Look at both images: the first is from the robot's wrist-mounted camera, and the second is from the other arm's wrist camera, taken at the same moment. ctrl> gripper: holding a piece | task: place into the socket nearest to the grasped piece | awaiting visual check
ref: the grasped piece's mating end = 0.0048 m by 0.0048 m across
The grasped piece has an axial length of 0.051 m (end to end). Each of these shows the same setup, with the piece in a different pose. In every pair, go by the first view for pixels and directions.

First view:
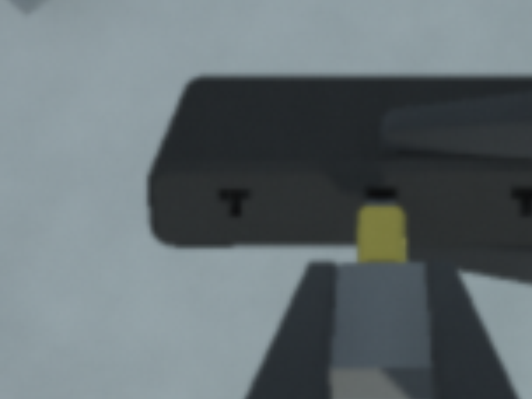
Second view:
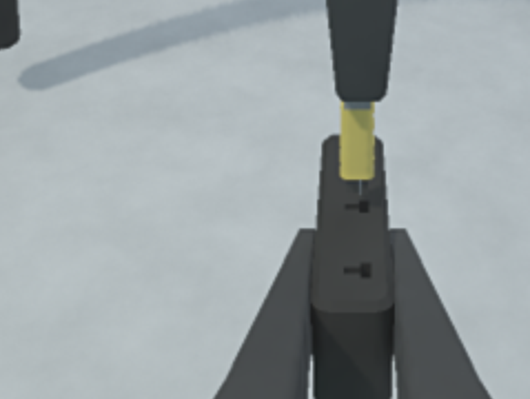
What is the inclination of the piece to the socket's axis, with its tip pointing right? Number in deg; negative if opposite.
0

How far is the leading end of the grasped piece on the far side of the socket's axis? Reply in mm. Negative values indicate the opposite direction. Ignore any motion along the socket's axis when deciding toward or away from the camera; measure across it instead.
0.0

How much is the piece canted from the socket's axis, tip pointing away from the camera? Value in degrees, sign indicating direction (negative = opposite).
0

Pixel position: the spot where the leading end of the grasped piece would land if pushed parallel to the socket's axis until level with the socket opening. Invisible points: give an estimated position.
(381, 202)

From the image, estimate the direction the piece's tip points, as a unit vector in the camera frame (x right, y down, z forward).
[-0.01, -0.38, 0.93]

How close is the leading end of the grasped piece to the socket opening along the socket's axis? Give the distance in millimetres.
4.1 mm

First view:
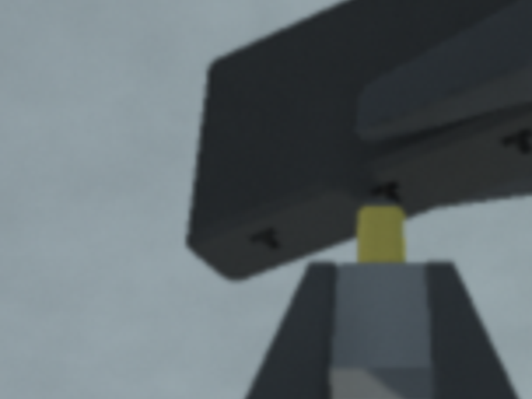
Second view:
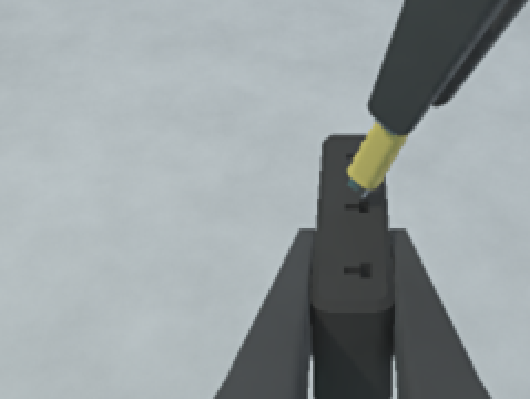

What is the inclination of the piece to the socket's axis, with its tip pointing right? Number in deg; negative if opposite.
0

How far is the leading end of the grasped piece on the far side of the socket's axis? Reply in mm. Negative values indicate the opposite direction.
0.8

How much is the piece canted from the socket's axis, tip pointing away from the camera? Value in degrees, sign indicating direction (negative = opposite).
26

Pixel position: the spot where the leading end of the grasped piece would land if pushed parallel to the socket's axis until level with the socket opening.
(381, 196)

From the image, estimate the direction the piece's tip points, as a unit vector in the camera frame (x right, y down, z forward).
[-0.01, -0.38, 0.93]

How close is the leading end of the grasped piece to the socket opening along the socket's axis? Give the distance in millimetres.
3.5 mm

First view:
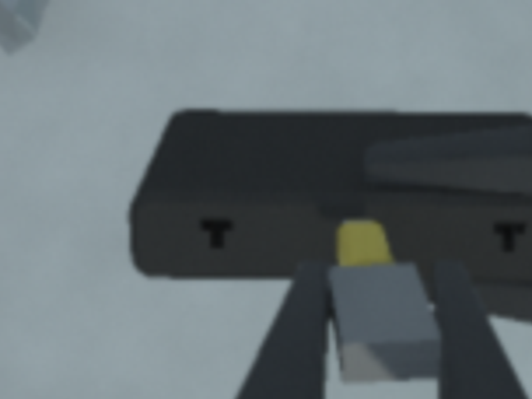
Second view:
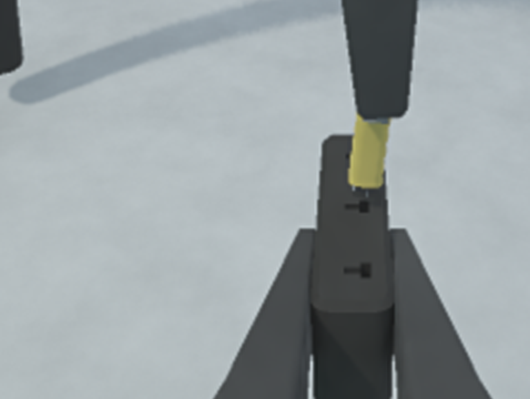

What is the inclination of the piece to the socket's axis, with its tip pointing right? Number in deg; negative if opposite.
-5

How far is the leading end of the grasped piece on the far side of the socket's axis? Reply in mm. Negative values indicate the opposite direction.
-1.3

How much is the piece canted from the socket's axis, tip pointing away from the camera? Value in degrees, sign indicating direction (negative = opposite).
6

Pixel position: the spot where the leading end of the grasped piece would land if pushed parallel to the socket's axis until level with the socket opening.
(357, 228)

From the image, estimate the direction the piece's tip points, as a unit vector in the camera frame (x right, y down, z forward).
[-0.11, -0.24, 0.96]

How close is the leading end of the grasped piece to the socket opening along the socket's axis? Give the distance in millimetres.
2.4 mm
